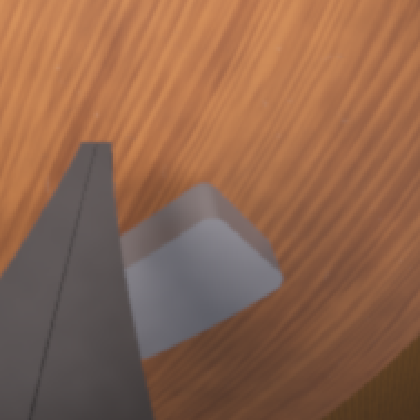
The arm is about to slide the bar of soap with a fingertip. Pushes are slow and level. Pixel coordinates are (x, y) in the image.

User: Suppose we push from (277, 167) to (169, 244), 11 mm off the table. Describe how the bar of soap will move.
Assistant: It slides, and turns counterclockwise by about 15° (seen from above).
